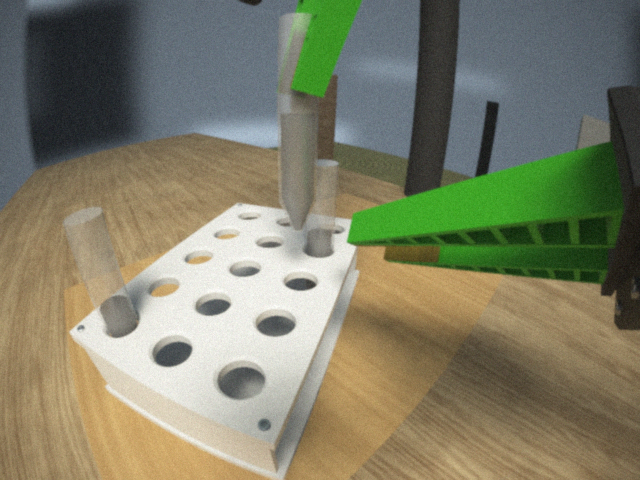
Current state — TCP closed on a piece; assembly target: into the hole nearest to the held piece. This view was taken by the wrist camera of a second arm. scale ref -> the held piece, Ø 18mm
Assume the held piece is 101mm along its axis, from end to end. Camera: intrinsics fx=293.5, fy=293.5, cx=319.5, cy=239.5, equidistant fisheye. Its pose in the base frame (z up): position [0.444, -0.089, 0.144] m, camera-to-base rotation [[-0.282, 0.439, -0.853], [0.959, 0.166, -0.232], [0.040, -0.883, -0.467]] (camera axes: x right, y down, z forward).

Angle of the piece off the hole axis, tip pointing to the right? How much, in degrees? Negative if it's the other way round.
1
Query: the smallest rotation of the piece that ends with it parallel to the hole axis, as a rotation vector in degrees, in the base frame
[-2, 3, 0]
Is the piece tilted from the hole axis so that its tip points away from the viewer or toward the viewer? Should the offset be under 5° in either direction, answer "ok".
ok
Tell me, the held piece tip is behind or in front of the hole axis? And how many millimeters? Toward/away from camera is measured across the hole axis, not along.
1 mm behind
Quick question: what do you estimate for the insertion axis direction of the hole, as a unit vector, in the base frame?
[0.00, 0.00, -1.00]
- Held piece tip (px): [298, 230]
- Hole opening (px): [300, 278]
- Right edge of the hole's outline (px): [318, 278]
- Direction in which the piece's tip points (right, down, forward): [-0.02, 0.91, 0.41]
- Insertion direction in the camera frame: [-0.04, 0.88, 0.47]
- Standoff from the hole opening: 28 mm
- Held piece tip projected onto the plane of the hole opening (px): [298, 277]
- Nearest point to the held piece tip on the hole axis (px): [301, 231]
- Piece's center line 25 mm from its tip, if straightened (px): [298, 182]
